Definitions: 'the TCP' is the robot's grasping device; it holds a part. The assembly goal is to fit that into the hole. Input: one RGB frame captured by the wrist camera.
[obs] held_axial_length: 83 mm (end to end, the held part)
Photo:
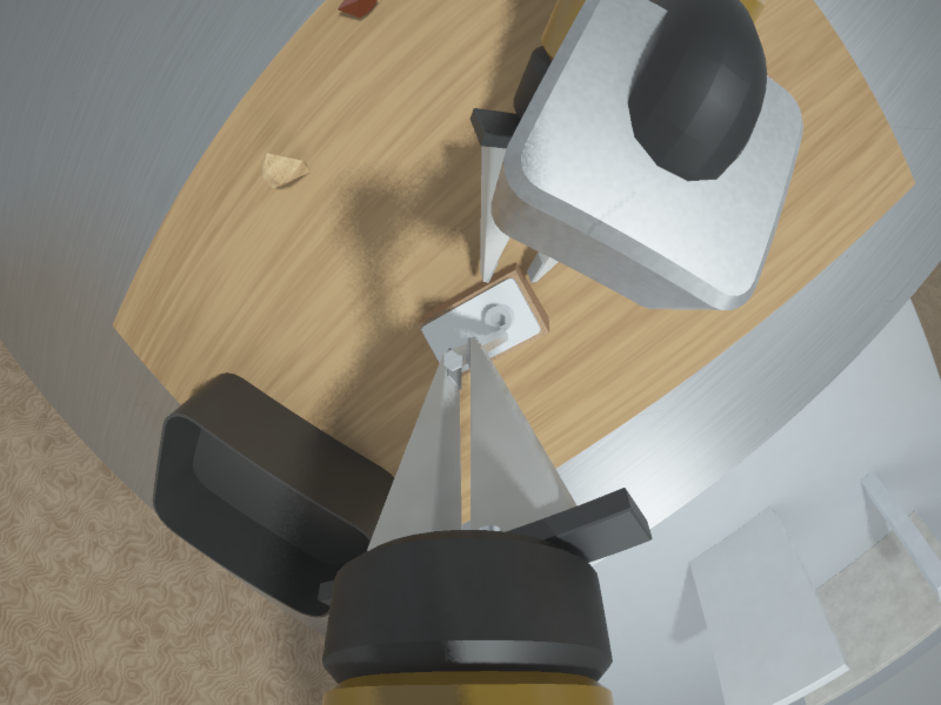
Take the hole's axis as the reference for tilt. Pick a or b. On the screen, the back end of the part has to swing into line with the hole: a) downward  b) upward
a
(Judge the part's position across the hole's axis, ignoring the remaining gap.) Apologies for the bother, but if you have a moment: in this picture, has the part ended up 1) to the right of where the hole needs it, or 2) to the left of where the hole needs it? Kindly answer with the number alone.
1
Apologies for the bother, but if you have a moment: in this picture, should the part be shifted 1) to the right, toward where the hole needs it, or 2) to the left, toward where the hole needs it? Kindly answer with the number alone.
2
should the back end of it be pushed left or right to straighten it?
right
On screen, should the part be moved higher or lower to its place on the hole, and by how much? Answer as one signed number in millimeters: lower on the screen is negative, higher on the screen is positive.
+8.4 mm
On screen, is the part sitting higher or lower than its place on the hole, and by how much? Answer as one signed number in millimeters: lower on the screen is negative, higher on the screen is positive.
-8.4 mm
